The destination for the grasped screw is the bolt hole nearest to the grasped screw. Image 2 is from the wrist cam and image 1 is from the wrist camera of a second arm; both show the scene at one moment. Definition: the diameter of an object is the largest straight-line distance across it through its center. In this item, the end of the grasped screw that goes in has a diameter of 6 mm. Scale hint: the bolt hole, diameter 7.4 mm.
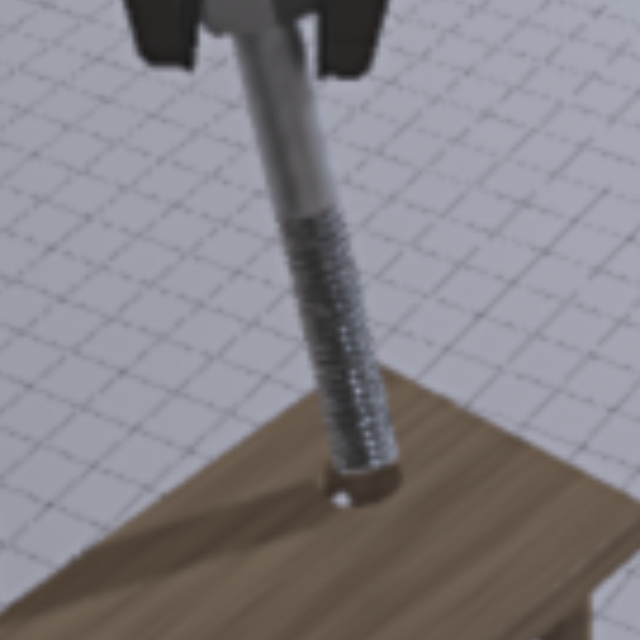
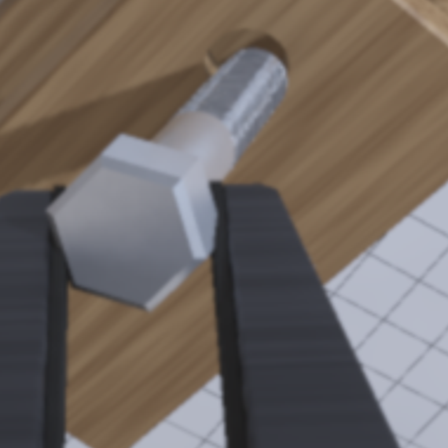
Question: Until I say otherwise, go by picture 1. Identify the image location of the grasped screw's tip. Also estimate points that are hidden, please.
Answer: [367, 461]
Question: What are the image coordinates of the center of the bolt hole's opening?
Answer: [360, 478]
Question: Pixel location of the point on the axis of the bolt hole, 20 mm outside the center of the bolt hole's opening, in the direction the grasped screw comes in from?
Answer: [345, 296]
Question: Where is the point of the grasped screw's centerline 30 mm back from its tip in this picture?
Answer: [289, 131]
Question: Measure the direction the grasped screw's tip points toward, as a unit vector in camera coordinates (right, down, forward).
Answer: [0.17, 0.89, 0.42]
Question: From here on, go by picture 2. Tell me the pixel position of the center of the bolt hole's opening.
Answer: [246, 65]
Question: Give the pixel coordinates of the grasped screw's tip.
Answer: [254, 80]
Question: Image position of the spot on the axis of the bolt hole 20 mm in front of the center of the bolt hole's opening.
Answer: [240, 197]
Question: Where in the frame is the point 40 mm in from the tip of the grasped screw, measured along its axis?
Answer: [143, 213]
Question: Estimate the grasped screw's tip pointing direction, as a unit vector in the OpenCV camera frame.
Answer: [0.20, -0.27, 0.94]
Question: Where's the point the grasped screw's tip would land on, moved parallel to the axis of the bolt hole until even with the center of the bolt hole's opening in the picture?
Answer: [255, 67]
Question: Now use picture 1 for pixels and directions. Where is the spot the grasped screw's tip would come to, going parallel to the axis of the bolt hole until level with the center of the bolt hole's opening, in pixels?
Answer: [368, 480]
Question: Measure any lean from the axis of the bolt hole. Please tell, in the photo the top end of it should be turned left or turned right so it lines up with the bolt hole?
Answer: right
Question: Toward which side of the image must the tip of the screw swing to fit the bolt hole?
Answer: Left
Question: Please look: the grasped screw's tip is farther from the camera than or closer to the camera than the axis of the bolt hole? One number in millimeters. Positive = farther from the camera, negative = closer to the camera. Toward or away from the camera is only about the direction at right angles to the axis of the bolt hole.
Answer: -0.3
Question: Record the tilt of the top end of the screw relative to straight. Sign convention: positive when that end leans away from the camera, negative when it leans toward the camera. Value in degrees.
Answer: 19°
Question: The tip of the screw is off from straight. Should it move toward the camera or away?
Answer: away
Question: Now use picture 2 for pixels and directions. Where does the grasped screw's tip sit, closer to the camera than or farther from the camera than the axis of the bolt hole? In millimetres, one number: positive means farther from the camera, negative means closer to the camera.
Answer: 0.2
